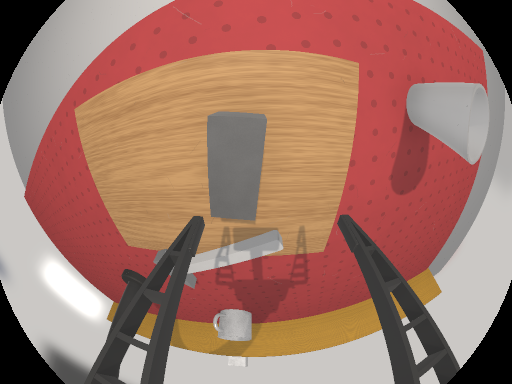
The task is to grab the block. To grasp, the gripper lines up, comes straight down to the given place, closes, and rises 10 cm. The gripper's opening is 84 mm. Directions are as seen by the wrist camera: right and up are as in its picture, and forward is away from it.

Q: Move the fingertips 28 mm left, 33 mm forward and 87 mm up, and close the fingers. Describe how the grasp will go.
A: It slips out as the fingers close.

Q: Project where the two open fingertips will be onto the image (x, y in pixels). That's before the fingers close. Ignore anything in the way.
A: [189, 113] and [284, 109]

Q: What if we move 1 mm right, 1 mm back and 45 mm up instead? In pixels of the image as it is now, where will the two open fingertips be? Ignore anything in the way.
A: [205, 146] and [338, 148]

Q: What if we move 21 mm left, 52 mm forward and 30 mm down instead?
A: [200, 241] and [289, 242]

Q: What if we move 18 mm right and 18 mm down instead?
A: [233, 249] and [357, 242]

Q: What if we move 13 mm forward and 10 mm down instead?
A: [210, 231] and [329, 229]
